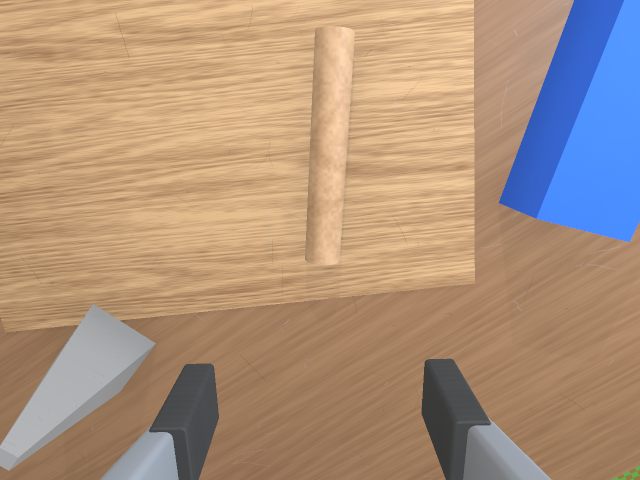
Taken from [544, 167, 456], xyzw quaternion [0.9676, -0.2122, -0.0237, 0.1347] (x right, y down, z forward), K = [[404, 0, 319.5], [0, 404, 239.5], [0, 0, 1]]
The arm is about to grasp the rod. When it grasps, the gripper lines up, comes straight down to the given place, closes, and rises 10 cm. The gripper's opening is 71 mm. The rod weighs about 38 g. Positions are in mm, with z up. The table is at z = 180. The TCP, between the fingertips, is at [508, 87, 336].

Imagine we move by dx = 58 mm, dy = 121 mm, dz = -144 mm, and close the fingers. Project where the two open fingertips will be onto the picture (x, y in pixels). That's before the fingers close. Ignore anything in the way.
[261, 47] and [379, 45]

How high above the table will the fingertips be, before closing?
12 mm

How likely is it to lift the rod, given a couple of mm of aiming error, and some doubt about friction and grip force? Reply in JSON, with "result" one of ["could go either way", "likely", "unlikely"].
{"result": "likely"}

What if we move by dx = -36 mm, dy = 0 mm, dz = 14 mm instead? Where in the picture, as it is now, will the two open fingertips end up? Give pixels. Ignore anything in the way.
[108, 460] and [330, 456]

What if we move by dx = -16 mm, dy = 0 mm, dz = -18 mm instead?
[191, 377] and [373, 374]

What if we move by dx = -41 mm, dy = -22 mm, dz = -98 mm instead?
[212, 343] and [330, 340]

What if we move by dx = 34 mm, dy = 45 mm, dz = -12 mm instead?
[251, 228] and [462, 224]

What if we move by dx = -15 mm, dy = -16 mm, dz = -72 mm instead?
[239, 340] and [372, 337]

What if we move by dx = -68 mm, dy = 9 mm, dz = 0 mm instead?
[36, 442] and [235, 437]

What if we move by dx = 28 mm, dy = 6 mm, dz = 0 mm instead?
[281, 347] and [493, 343]

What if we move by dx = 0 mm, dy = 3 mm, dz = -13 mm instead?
[220, 363] and [410, 359]
